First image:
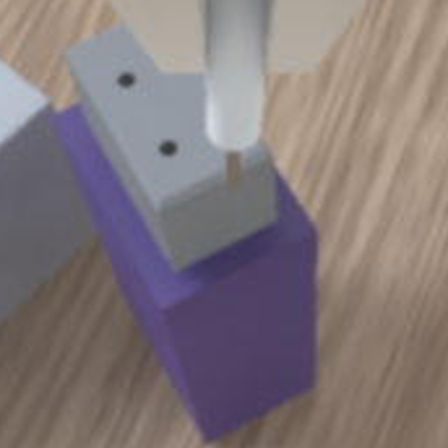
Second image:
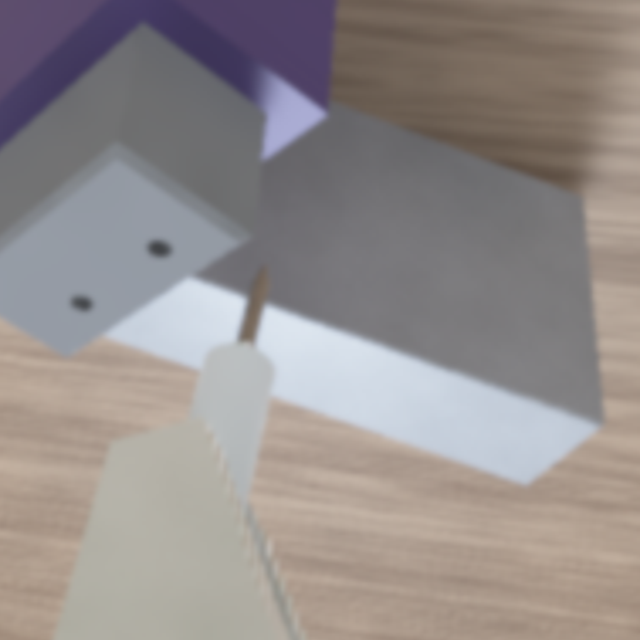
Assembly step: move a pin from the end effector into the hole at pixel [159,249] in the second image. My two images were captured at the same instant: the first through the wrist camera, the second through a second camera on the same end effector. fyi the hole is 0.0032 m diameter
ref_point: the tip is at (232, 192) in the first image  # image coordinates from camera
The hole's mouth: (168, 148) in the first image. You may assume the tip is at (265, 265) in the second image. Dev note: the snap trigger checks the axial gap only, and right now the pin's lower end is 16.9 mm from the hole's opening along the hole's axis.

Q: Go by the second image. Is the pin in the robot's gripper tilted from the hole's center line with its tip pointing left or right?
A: Right
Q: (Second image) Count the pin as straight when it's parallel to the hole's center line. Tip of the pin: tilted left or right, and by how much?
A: Right by 6°
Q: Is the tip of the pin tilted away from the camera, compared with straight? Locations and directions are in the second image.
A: Yes
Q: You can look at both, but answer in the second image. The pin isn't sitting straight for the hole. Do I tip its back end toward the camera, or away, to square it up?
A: Away
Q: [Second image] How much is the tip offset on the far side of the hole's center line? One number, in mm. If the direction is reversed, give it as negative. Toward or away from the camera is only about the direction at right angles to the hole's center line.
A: -19.0
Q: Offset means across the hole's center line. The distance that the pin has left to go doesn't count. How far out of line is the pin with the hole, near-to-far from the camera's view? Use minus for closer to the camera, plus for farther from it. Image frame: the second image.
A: -19.0 mm
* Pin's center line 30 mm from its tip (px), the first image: (235, 45)
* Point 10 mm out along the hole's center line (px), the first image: (160, 113)
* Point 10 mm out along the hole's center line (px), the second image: (148, 310)
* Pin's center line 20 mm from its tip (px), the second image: (228, 411)
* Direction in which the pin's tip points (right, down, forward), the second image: [0.29, -0.70, 0.65]
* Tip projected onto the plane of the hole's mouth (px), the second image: (277, 153)
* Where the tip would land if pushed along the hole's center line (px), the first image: (239, 247)
